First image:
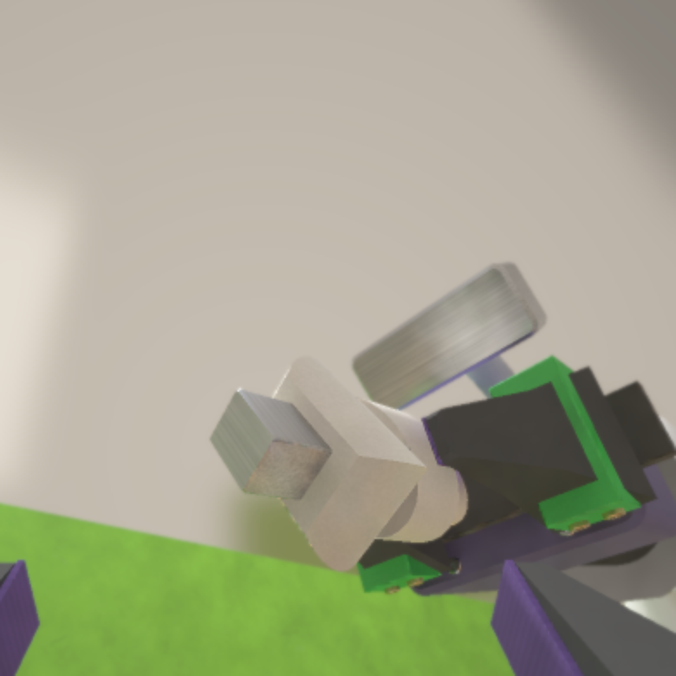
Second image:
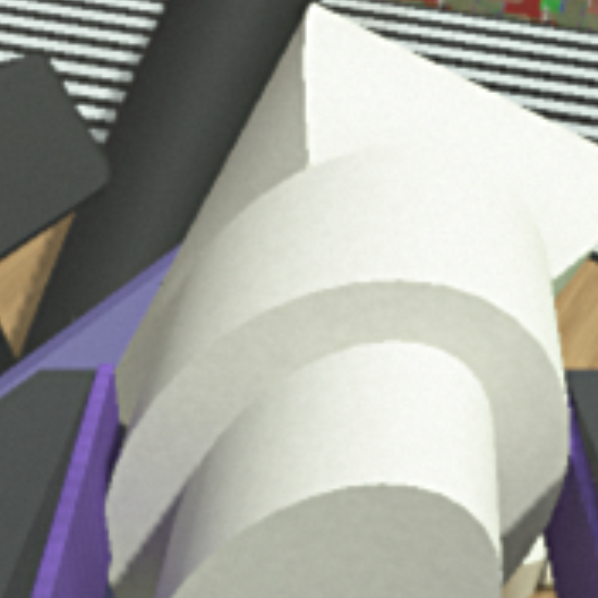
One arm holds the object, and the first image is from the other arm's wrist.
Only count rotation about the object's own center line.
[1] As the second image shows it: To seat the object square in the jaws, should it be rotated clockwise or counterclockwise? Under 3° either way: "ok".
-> counterclockwise

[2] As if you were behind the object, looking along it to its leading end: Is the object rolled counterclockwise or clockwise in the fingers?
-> clockwise
